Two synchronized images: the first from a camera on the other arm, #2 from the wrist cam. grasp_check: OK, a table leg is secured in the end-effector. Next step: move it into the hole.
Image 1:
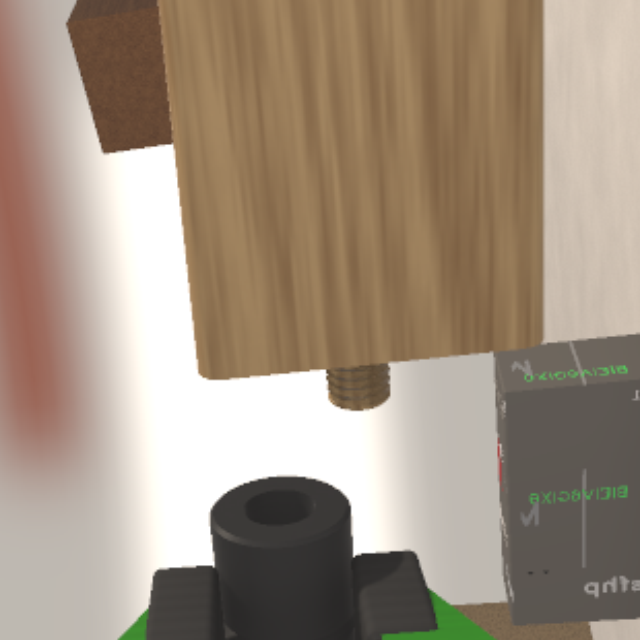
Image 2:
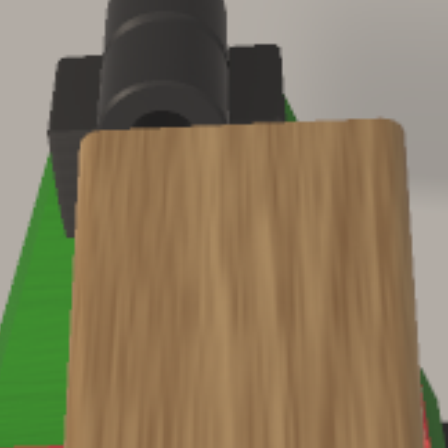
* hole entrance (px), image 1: (279, 507)
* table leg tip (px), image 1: (359, 396)
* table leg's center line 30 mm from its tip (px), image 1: (340, 65)
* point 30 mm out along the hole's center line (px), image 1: (252, 192)
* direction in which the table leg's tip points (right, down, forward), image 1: [0.12, 0.85, 0.51]
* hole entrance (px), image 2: (162, 138)
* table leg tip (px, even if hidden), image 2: (245, 164)
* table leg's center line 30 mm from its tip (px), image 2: (246, 414)
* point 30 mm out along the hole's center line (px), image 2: (156, 347)
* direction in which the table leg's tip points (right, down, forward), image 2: [0.04, -0.78, 0.63]
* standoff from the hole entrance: 9 mm
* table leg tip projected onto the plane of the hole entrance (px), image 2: (243, 106)
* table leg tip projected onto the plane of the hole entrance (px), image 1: (363, 483)
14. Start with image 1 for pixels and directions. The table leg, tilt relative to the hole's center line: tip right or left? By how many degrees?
right, 1 degree
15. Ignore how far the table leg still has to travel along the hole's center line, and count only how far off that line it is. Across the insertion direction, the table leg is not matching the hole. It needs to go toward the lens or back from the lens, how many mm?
Toward the lens, 4 mm.
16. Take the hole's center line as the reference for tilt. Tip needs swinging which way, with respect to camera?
Toward the camera.
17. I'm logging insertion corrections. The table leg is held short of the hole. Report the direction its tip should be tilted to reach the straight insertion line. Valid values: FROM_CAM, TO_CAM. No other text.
TO_CAM
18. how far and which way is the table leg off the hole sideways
8 mm right
